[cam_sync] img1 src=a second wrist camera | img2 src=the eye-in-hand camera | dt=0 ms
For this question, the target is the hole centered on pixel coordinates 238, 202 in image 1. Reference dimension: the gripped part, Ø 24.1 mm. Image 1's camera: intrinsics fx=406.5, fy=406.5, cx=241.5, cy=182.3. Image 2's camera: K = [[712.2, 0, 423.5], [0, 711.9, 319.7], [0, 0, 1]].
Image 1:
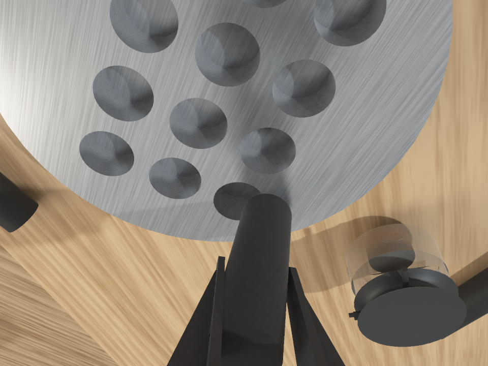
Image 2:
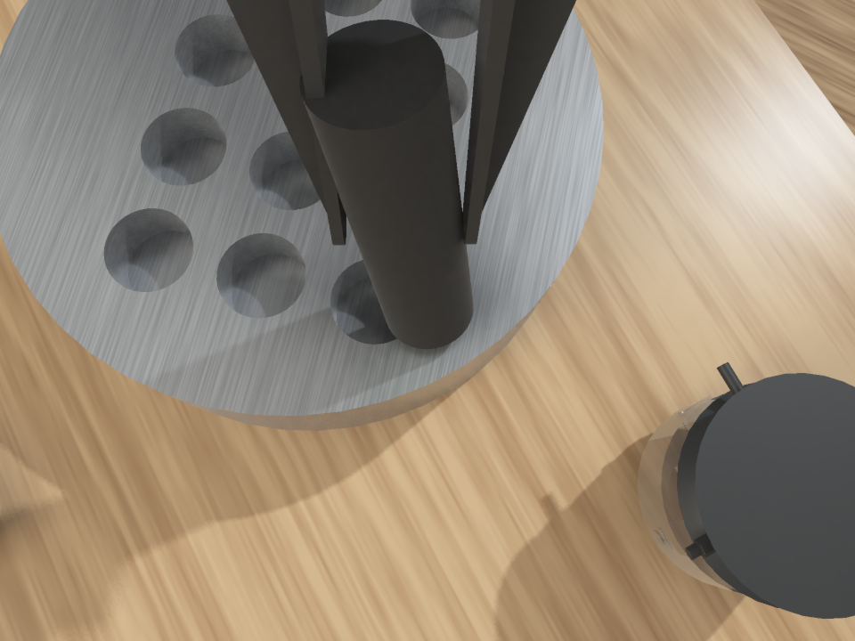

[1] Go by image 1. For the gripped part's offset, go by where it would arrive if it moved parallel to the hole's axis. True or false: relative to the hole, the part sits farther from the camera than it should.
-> True

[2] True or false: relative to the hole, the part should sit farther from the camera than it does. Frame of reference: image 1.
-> False

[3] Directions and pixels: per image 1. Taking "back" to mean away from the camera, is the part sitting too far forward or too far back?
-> too far back

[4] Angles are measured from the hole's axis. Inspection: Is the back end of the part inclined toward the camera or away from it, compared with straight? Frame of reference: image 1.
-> The back end is inclined 14° toward the camera.

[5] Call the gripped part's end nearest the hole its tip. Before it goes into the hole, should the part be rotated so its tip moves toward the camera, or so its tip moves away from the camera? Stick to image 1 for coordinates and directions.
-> It should be rotated so its tip moves toward the camera.

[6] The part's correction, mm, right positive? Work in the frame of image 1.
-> -14.0 mm

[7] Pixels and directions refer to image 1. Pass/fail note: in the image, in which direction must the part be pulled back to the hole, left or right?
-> Left

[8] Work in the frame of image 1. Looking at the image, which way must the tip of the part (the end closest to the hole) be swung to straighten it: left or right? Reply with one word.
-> left

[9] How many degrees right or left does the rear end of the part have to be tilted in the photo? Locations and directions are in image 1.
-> 6° right.

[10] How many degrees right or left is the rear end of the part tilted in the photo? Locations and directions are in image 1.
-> 6° left.
